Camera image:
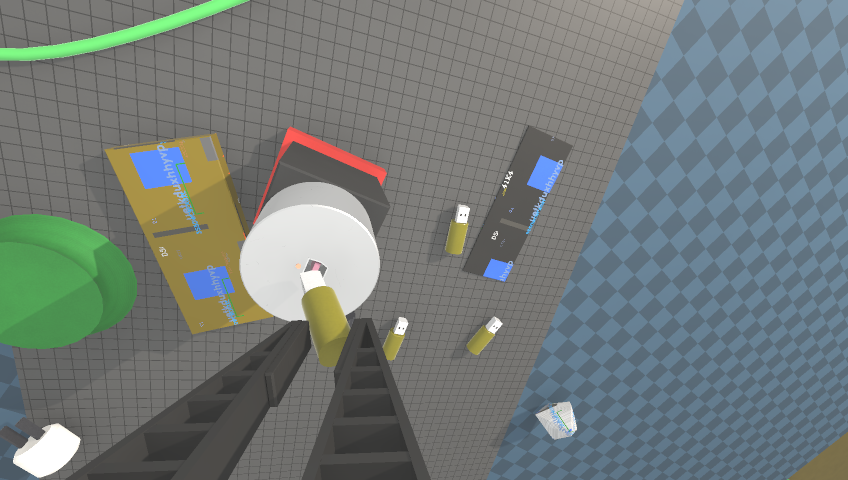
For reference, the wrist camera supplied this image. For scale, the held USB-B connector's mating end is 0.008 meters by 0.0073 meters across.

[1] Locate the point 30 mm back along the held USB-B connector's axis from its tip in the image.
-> [332, 336]
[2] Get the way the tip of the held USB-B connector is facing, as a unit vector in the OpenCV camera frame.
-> [-0.46, -0.54, 0.70]
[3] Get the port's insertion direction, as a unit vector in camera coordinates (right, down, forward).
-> [-0.23, -0.39, 0.89]
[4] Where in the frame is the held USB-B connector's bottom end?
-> [310, 278]
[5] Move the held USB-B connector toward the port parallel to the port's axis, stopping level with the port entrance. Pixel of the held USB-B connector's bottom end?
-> [311, 270]
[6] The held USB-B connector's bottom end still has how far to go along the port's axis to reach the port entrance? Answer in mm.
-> 6.2 mm
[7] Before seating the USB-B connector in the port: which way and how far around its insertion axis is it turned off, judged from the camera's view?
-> counterclockwise 28°
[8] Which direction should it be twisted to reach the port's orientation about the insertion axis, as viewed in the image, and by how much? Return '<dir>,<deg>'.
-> clockwise,28
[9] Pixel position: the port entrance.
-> [315, 271]
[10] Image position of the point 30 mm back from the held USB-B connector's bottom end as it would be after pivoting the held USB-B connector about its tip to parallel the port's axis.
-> [305, 326]
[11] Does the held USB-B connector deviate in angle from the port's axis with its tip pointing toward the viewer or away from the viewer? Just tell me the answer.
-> toward
